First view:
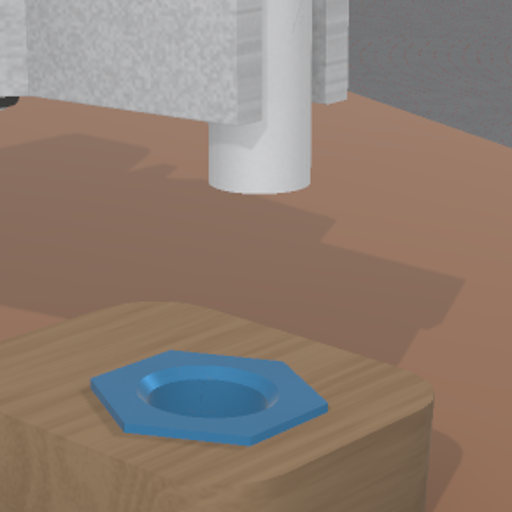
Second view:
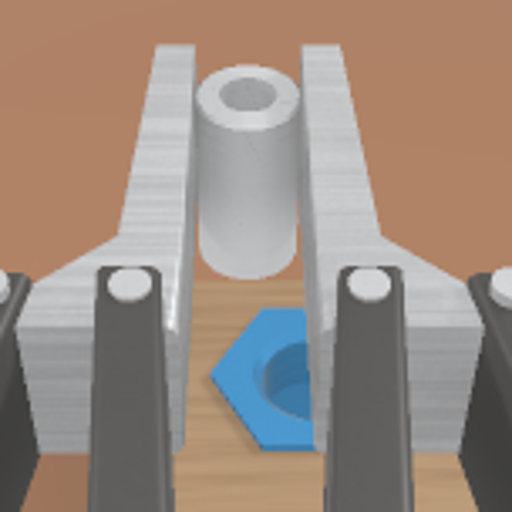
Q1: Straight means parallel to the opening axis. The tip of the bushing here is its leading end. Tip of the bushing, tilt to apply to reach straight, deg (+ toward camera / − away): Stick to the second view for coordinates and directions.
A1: 3°

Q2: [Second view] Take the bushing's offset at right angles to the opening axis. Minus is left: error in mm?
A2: -11.0 mm

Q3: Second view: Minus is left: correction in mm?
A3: 11.0 mm

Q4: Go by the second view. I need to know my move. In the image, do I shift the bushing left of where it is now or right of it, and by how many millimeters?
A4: Right of it, 11.0 mm

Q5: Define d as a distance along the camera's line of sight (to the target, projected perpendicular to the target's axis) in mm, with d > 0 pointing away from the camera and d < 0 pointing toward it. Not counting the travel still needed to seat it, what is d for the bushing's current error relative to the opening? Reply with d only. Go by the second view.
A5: -1.1

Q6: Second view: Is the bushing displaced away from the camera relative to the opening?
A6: No

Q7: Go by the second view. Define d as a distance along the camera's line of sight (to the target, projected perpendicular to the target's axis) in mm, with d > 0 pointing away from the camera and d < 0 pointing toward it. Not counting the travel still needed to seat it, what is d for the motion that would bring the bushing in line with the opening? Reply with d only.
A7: 1.1
